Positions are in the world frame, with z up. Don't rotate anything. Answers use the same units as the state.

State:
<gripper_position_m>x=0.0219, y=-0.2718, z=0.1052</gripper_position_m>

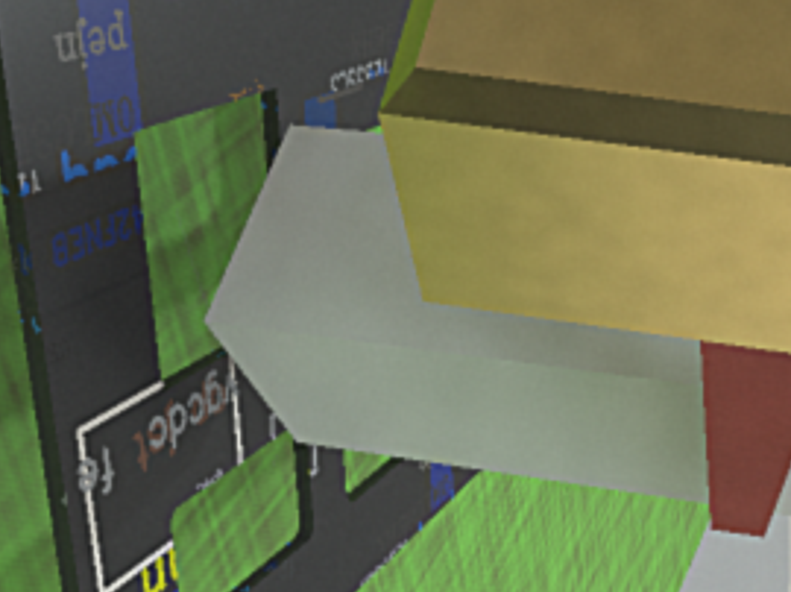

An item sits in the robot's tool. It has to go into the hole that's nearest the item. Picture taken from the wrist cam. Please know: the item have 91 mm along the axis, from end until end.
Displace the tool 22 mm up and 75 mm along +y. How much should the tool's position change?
x=0.0000, y=0.0750, z=0.0220
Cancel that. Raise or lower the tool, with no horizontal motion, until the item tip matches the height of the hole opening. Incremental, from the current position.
x=0.0000, y=0.0000, z=-0.0085
